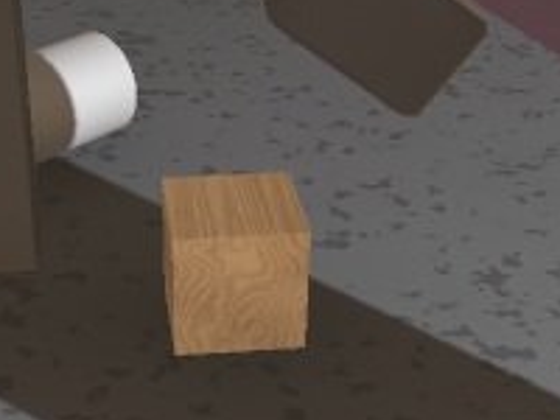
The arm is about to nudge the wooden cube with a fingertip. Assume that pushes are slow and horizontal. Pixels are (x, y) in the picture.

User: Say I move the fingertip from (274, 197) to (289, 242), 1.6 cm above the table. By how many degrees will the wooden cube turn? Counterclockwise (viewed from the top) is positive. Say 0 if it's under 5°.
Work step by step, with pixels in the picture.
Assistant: In the picture, it goes mostly down.
The center of mass is at (232, 261).
The push's line passes right of the center of mass.
Pushing down, right of the center of mass, turns it clockwise.
Answer: -26
